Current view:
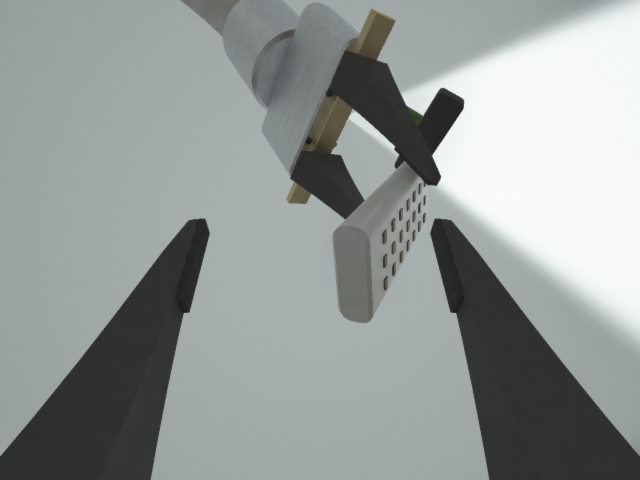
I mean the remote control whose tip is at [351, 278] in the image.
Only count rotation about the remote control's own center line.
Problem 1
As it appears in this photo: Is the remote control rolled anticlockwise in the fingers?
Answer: yes
